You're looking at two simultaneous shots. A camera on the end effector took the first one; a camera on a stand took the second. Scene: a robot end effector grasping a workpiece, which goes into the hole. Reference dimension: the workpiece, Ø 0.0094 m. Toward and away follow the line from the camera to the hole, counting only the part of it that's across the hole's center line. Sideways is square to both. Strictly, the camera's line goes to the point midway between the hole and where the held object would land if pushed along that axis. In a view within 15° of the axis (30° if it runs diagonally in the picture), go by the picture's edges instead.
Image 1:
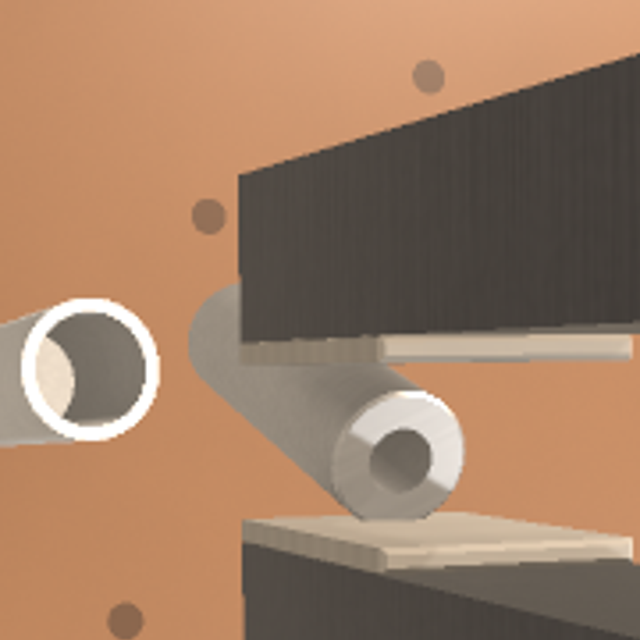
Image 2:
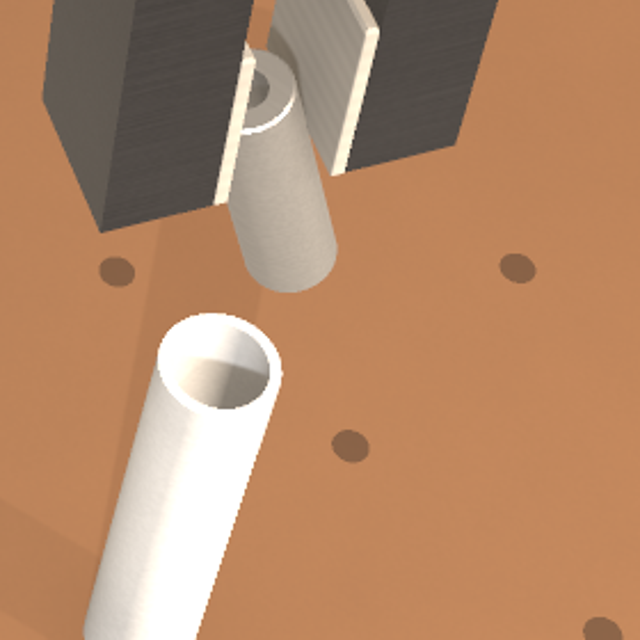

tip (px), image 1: (243, 338)
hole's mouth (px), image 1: (91, 369)
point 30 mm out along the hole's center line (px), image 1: (194, 348)
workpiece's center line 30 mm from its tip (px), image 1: (391, 454)
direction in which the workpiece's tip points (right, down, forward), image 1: [-0.28, -0.27, 0.92]
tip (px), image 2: (290, 251)
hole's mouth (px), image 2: (219, 365)
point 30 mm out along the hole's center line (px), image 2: (267, 208)
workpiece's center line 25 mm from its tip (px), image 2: (255, 125)
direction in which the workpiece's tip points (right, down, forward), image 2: [0.28, 0.55, 0.79]
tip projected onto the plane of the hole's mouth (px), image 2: (242, 399)
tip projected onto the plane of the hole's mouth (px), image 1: (137, 359)
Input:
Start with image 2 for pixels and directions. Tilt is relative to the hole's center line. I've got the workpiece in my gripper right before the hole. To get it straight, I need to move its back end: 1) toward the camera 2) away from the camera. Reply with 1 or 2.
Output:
2
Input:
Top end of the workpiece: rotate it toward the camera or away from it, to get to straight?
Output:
Away
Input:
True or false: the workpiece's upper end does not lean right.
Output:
true
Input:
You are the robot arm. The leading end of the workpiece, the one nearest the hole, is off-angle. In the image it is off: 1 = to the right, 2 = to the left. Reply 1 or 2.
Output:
1
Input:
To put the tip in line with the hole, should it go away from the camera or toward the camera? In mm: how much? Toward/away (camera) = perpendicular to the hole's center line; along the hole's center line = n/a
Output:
away, 3.3 mm
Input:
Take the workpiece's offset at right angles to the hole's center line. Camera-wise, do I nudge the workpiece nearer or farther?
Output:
farther
